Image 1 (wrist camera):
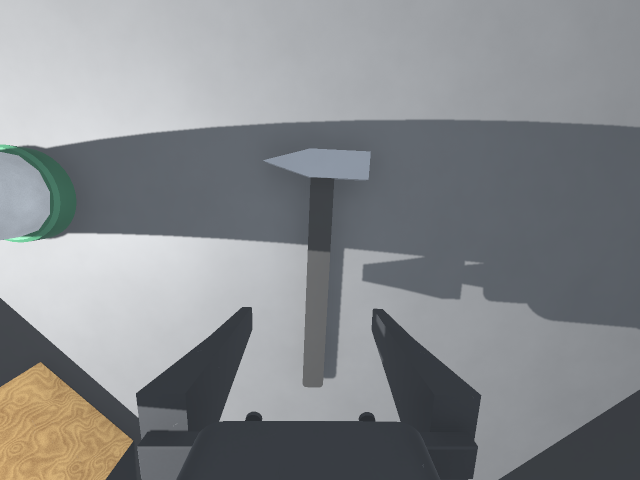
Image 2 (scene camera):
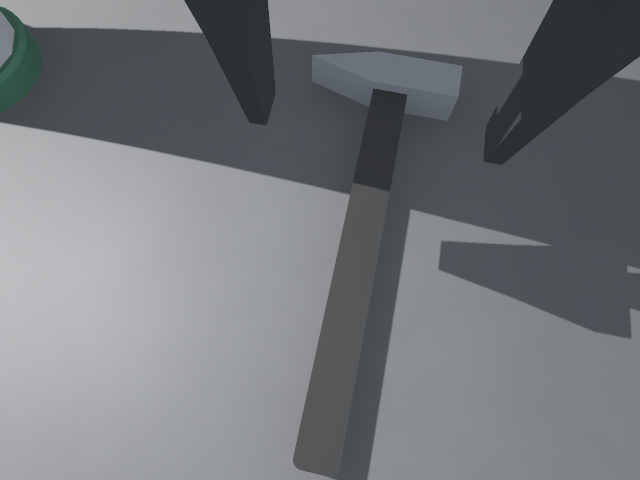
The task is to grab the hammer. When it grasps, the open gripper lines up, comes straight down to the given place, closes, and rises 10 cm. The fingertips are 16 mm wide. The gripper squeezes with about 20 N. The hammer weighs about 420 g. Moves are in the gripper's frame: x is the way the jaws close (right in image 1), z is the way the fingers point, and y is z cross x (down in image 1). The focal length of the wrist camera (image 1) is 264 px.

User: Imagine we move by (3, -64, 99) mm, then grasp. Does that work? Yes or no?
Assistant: Yes

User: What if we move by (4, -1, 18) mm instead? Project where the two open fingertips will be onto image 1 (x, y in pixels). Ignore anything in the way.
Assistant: (263, 304) and (372, 305)

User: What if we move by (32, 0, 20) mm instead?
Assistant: (302, 305) and (409, 306)

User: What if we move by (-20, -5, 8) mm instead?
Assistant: (225, 304) and (340, 306)

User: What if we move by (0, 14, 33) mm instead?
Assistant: (262, 314) and (362, 315)

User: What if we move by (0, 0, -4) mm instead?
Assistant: (251, 320) and (373, 321)

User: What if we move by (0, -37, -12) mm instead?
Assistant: (246, 268) and (380, 270)

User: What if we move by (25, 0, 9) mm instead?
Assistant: (292, 311) and (405, 312)

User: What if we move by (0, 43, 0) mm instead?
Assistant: (253, 375) and (368, 376)
